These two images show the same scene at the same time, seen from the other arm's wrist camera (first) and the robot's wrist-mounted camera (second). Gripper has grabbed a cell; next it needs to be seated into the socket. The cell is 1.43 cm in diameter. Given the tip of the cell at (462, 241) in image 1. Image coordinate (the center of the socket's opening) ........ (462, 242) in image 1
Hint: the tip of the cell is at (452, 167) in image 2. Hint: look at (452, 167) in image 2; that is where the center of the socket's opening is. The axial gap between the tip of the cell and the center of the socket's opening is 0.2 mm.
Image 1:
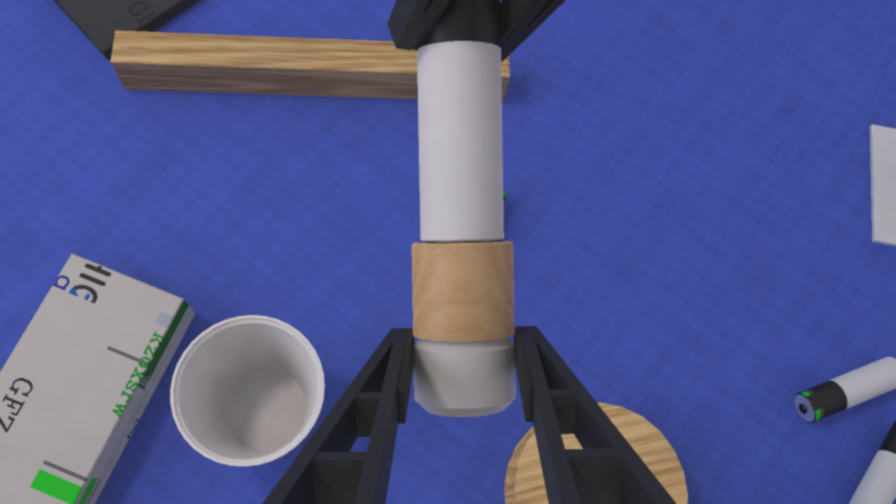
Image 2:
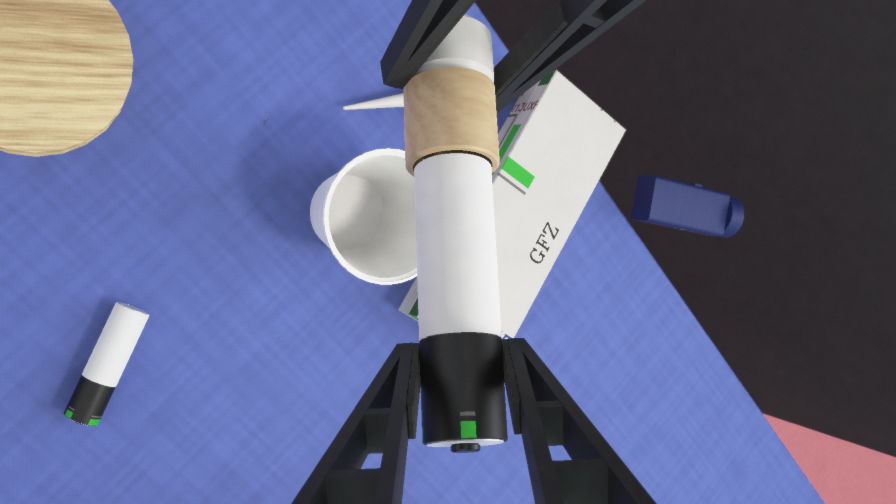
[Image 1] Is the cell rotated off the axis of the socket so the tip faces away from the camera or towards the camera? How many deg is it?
0°
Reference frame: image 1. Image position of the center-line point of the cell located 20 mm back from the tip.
(460, 124)
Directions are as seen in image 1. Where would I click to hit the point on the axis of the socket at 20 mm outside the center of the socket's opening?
(460, 125)
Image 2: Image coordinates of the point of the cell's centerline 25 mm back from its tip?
(458, 298)
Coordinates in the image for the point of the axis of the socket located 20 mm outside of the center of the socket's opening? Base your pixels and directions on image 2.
(457, 270)
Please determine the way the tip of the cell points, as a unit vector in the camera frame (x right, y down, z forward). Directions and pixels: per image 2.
[-0.04, -0.95, 0.30]
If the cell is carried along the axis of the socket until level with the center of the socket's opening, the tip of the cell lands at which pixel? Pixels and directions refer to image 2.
(452, 167)
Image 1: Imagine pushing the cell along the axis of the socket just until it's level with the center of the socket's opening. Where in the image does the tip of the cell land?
(462, 242)
